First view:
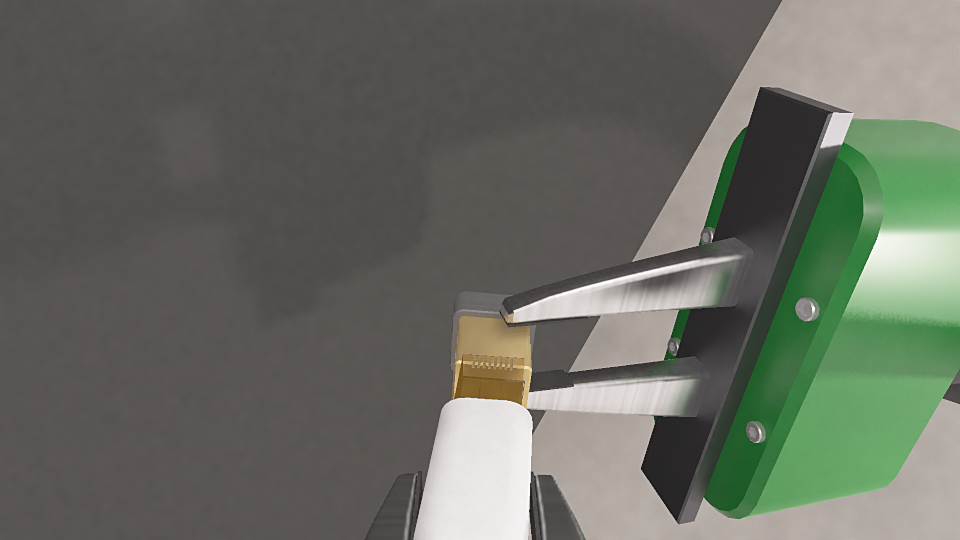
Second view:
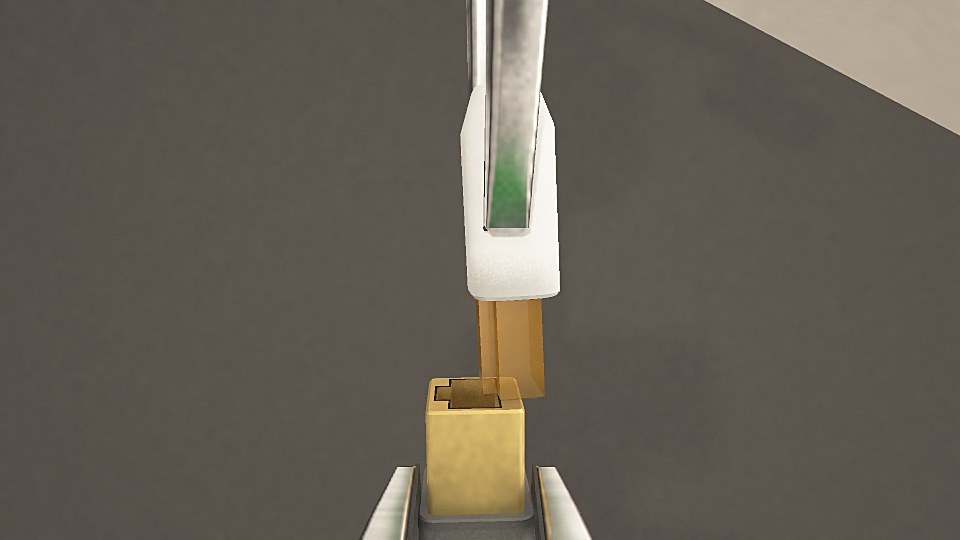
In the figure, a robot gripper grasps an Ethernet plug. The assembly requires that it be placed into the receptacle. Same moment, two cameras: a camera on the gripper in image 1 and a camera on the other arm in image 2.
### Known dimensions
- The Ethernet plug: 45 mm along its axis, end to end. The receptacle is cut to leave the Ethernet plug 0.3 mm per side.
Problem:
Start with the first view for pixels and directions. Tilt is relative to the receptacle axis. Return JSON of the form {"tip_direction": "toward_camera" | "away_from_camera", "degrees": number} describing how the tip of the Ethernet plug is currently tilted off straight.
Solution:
{"tip_direction": "toward_camera", "degrees": 2}
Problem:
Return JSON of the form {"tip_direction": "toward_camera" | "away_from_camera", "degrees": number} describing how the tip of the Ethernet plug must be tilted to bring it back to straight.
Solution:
{"tip_direction": "away_from_camera", "degrees": 2}
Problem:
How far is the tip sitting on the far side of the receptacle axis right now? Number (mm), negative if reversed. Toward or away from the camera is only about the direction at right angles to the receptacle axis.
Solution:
-6.6
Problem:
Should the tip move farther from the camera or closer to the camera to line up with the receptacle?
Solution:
Farther
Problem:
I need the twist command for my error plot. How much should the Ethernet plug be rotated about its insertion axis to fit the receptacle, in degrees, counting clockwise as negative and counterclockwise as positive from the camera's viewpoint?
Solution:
-4°
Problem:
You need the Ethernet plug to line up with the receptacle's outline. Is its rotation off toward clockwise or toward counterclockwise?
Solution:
It's off toward counterclockwise.
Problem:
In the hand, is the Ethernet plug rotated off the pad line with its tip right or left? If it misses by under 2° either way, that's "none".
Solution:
Right
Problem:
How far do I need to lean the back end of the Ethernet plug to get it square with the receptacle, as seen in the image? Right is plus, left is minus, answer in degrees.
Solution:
4°
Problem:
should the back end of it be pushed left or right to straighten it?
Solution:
right
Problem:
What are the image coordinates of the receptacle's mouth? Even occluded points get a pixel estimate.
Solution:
[490, 393]
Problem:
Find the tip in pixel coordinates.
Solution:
[493, 369]
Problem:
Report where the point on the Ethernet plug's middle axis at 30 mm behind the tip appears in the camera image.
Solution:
[477, 498]
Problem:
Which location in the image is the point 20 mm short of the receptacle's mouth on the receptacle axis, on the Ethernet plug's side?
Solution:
[487, 472]
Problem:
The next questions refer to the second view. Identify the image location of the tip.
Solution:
[516, 388]
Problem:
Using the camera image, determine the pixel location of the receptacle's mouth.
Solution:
[473, 392]
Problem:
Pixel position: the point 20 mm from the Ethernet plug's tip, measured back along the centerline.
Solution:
[511, 260]
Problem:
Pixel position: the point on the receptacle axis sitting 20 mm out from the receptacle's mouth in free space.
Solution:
[472, 265]
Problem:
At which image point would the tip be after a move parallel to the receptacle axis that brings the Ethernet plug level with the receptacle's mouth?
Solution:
[516, 392]
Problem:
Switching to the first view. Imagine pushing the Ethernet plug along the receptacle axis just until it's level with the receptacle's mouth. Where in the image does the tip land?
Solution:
[493, 367]
